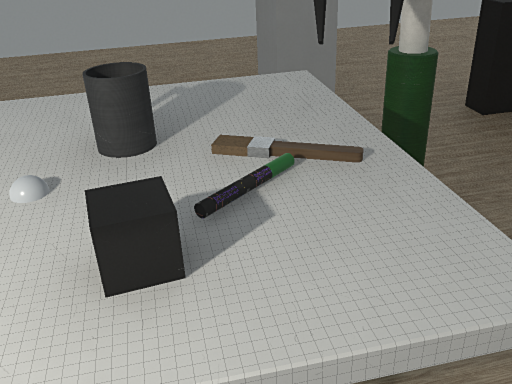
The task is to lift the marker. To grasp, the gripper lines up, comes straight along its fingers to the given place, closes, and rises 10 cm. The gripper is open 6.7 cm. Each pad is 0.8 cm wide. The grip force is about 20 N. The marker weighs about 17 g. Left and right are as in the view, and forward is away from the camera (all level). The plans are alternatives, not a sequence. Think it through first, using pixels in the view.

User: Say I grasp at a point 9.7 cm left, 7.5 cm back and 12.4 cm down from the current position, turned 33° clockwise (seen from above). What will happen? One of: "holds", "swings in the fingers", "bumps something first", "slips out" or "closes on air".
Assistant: Open fingertips: [243, 177] and [291, 196]
Their height above the table: 0.6 cm
Way in: clear.
The fingers overlap it by 1.7 cm from their tips.
Width at the pads: 1.6 cm
Once gripped, the pads press on it about 5° from head-on.
Weight: about 17 g
Center of mass: [248, 182]
The pads can hold that.
Answer: holds

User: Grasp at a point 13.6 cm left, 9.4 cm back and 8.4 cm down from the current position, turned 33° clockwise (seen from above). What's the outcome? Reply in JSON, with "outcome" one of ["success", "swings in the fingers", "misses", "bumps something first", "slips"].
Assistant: Open fingertips: [201, 150] and [250, 168]
Their height above the table: 4.7 cm
Way in: clear.
Between the pads: nothing. They close 4.0 cm to the side of it.
Answer: {"outcome": "misses"}

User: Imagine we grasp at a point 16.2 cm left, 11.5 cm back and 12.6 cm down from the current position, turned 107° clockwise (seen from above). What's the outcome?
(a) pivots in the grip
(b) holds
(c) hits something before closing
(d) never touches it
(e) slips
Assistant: Open fingertips: [180, 226] and [218, 193]
Their height above the table: 0.5 cm
Way in: a finger hits the marker at [232, 185].
Answer: c
